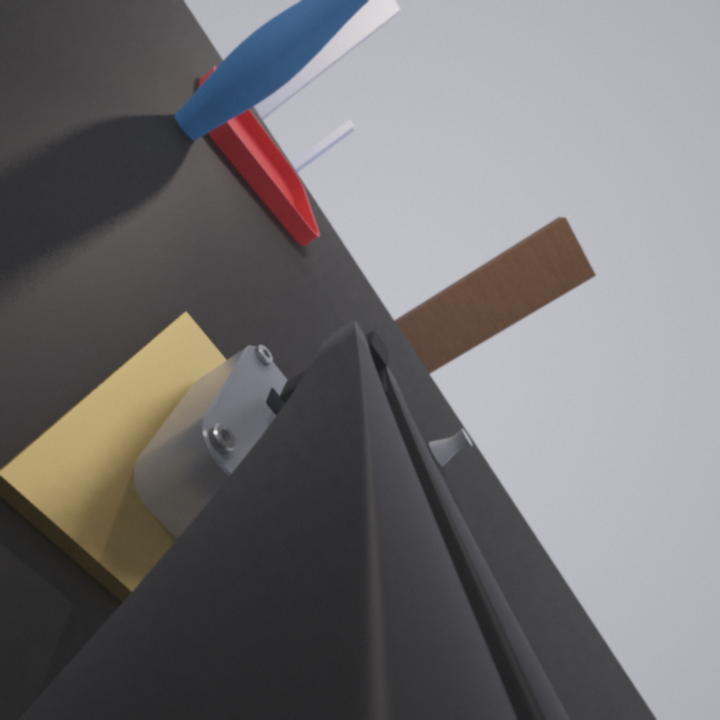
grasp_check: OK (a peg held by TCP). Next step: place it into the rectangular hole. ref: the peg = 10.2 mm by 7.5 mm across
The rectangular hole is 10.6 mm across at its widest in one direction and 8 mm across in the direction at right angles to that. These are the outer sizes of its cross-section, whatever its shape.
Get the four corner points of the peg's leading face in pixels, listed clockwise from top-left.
[287, 379], [302, 398], [295, 417], [279, 396]
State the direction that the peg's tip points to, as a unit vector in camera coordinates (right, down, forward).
[-0.83, 0.47, 0.31]
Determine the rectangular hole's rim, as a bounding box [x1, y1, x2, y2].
[265, 386, 288, 424]
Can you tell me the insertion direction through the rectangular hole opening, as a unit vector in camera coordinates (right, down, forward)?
[-0.83, 0.51, 0.21]
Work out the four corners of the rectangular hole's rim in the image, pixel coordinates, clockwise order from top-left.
[271, 386], [288, 406], [283, 424], [265, 402]
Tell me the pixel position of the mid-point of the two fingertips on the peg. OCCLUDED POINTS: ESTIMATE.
[359, 355]
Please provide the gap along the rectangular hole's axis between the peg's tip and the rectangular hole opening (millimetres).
4 mm
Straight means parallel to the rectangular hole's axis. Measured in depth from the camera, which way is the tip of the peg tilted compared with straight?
Away from the camera
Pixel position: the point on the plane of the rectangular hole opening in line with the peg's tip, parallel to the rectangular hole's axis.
[278, 405]
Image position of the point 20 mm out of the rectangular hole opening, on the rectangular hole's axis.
[335, 368]
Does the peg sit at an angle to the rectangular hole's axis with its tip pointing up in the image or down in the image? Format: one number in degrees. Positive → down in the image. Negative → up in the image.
-2.1
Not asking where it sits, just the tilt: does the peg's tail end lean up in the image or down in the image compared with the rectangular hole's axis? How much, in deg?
down, 2.1°
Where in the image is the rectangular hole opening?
[277, 404]
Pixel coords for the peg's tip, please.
[291, 397]
